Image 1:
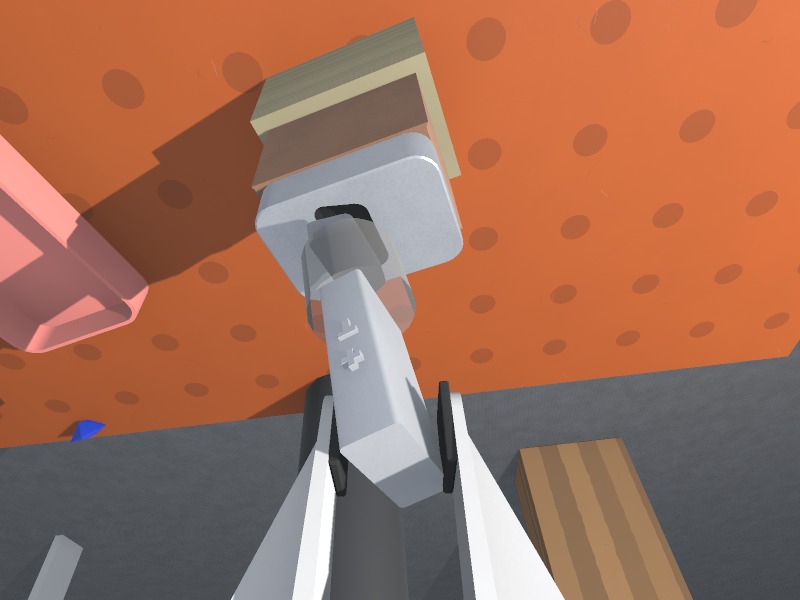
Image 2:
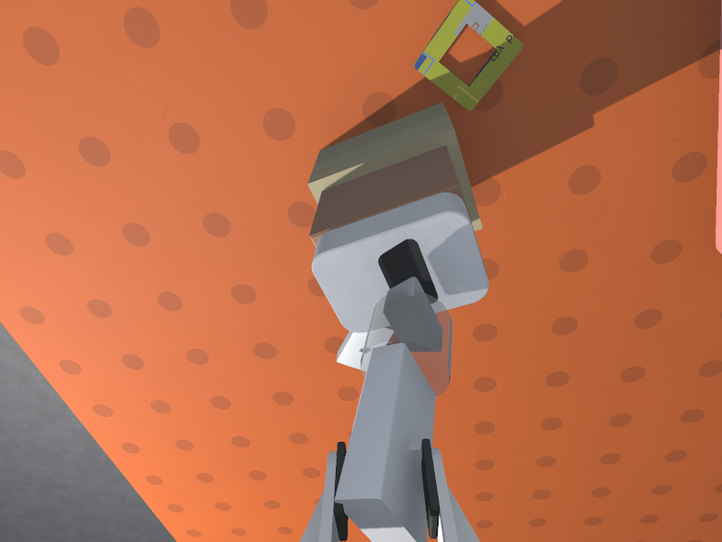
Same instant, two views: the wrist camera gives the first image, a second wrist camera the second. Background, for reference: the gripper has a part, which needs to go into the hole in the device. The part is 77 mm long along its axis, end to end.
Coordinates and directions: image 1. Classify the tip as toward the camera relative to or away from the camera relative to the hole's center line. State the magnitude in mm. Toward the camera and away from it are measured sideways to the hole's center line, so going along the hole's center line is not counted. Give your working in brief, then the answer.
Image 1: tip at (347, 247), hole at (355, 240)
Image 2: tip at (414, 307), hole at (407, 276)
Let g be the gap along the axis, d the offset away from image 1's camera, and s the offset to the right in image 1
s ≈ -2.5 mm
In image 1 it looks 2.2 mm out along the axis: 0.59 g + 0.81 d + 0.01 s = 2.2
In image 2 it looks 11.3 mm out along the axis: 0.57 g - 0.81 d - 0.13 s = 11.3
Solving: g = 11.4 mm, d = -5.5 mm
So: 5.5 mm toward
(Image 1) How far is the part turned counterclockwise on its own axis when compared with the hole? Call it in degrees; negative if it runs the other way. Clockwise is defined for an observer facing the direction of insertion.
4
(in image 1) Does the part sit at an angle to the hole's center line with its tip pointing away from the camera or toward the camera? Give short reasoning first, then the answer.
Tip at (347, 247)
50 mm back along its center line: (375, 366)
If it were straight, that would be at (343, 378)
The difference has a component of 10.2 px toward the camera
At about 2.73 px/mm, that's 10.2 / 2.73 = 3.7 mm
Its back end leans asin(3.7 / 50) = 4° that way, so its tip points away from the camera
So: Away
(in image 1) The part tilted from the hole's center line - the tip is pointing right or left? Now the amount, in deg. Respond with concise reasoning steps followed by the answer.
Tip at (347, 247)
50 mm back along its center line: (375, 366)
If it were straight, that would be at (343, 378)
The difference has a component of 31.7 px right
At about 4.37 px/mm, that's 31.7 / 4.37 = 7.3 mm
Its back end leans asin(7.3 / 50) = 8° that way, so its tip points left
So: 8 deg left
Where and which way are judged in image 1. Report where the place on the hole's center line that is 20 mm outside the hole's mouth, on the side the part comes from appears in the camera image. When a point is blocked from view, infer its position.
(354, 279)
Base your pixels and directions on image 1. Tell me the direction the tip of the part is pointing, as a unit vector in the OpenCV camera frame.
[-0.21, -0.62, 0.75]
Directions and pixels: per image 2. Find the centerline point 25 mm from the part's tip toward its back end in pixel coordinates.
(406, 359)
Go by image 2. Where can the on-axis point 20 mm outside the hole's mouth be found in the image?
(409, 310)
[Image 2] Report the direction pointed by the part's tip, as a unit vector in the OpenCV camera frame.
[0.19, -0.61, 0.77]
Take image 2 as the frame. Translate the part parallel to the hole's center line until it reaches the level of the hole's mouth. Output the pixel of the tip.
(412, 288)
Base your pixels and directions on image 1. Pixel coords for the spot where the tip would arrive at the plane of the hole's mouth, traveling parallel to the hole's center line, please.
(347, 226)
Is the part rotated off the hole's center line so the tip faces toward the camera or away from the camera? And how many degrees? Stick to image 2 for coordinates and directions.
3 deg toward
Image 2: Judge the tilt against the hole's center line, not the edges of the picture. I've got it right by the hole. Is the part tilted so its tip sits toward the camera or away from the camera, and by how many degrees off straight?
Tip toward the camera, 3°
